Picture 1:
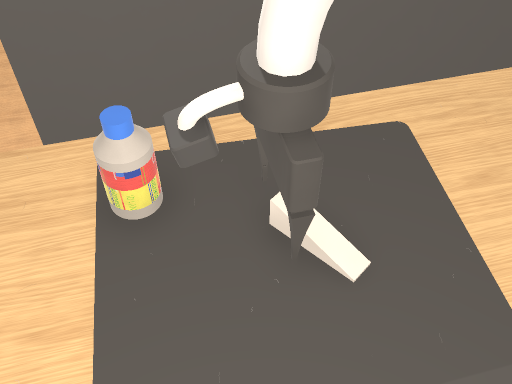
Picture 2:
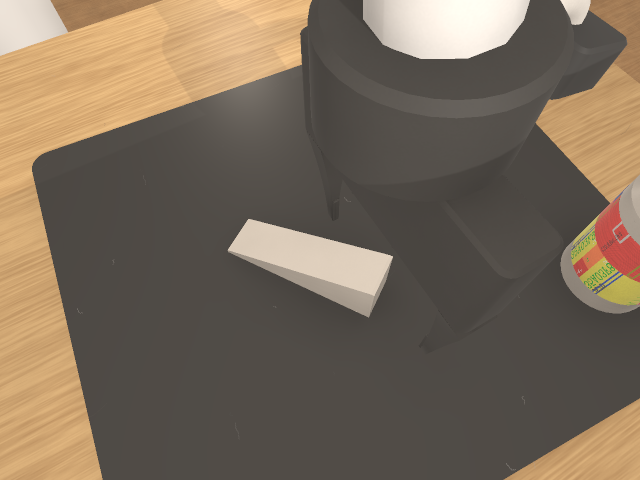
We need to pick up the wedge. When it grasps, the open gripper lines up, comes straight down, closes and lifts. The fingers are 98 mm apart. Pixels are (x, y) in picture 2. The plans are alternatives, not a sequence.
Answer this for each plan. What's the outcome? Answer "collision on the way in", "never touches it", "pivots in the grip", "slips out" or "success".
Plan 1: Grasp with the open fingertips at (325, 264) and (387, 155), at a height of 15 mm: collision on the way in
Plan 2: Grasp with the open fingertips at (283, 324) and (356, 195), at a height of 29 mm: never touches it
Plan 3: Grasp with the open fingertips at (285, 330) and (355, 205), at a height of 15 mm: success
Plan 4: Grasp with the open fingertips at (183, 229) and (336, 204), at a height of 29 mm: never touches it
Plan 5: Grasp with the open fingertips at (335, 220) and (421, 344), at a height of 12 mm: slips out
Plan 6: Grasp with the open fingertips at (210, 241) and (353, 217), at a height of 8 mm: slips out
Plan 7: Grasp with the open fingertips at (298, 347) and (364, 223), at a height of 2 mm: success
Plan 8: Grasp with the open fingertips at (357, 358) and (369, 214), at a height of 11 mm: success
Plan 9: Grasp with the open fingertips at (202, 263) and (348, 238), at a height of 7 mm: slips out
